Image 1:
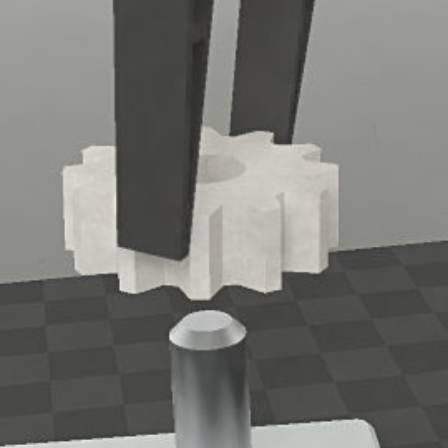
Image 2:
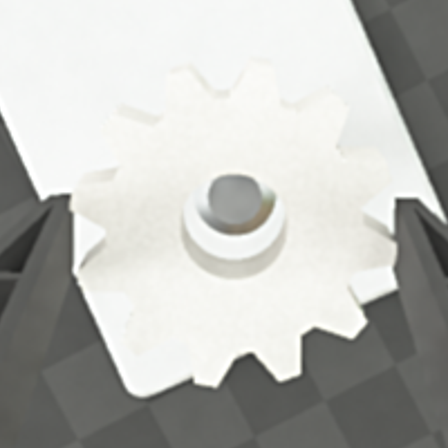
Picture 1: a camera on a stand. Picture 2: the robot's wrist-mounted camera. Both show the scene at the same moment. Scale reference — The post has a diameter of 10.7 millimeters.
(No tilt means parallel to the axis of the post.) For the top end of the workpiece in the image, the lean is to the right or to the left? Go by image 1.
right

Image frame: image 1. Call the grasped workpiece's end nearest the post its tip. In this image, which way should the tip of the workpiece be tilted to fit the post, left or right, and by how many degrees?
Right, 2 degrees
